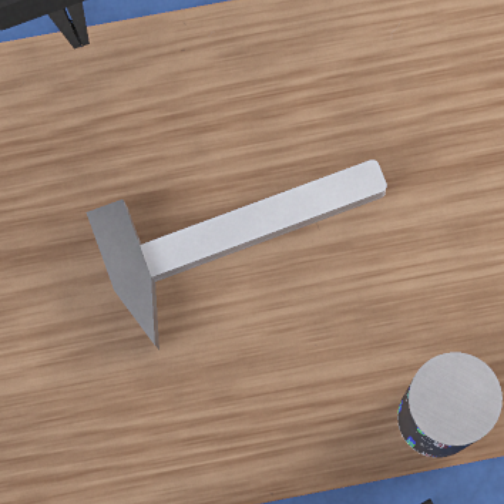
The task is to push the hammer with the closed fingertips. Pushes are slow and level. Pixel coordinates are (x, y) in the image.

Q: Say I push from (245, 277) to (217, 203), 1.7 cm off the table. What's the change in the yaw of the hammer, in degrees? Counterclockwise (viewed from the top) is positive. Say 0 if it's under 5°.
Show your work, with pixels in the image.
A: In the image, it goes mostly up.
The center of mass is at (141, 260).
The push's line passes right of the center of mass.
Pushing up, right of the center of mass, turns it counterclockwise.
Answer: 28
